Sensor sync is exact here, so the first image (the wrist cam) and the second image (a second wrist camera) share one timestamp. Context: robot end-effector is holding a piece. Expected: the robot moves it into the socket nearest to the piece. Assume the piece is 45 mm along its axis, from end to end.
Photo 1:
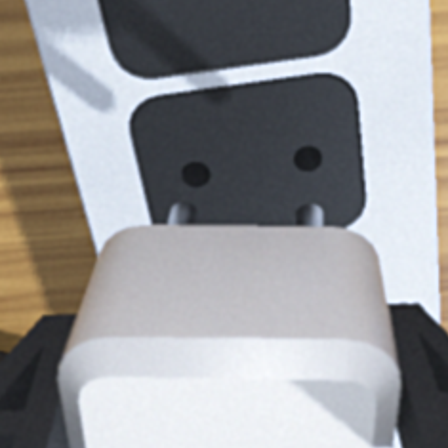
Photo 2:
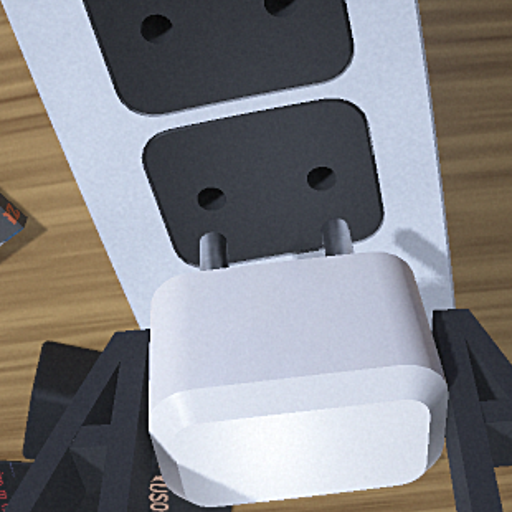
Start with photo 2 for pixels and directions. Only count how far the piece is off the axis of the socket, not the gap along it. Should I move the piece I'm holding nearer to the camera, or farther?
I should move it farther.

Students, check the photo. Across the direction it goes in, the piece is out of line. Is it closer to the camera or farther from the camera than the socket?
Closer

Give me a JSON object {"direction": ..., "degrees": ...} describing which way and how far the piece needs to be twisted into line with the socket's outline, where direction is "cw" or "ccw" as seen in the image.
{"direction": "ccw", "degrees": 7.6}

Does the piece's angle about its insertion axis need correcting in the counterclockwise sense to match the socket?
Yes.

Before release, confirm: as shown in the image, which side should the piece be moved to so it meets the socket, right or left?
Left

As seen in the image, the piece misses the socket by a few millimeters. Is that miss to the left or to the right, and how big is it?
To the right, 1.1 mm

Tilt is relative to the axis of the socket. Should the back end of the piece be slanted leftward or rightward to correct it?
It should be slanted leftward.

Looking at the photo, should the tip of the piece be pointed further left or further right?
It should be pointed further right.

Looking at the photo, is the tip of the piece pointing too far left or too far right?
It's pointing too far left.
